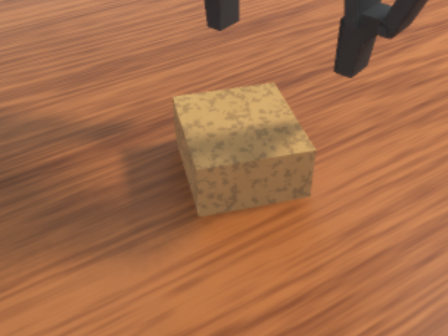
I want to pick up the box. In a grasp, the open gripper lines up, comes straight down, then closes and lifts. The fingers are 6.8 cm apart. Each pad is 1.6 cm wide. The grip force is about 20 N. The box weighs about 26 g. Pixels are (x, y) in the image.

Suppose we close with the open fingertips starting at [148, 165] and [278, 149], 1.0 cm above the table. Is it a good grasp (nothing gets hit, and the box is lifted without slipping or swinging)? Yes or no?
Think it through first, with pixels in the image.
Way in: a finger hits the box at [278, 112].
Answer: No
